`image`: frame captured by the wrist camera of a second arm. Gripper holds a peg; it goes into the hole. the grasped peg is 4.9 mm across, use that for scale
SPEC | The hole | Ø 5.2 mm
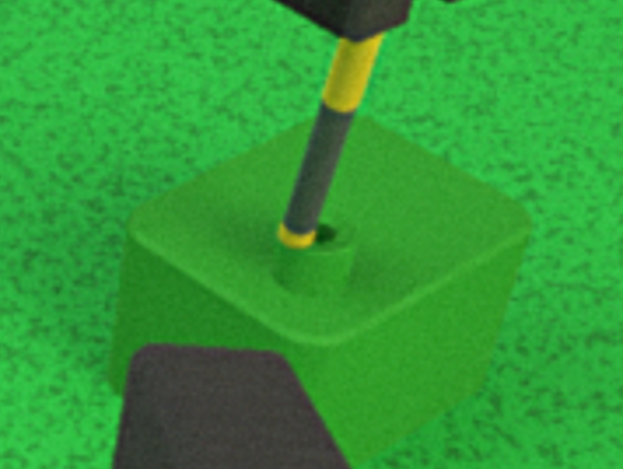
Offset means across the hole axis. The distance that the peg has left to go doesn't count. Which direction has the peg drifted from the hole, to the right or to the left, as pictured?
It has drifted to the left.

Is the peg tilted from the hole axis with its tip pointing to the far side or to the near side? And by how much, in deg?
Far side, 13°

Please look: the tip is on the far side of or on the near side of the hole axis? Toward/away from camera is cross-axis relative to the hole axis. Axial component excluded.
Near side

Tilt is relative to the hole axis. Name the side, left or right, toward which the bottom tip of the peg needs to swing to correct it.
right

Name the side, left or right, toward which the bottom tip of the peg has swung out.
left

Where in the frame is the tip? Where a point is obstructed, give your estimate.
(294, 237)

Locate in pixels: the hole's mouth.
(318, 229)

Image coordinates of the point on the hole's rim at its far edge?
(320, 219)

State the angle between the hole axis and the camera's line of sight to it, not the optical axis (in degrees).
56°

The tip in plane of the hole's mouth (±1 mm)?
Yes

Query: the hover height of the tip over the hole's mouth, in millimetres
0.6 mm

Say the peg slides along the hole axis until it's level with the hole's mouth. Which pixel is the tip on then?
(294, 240)
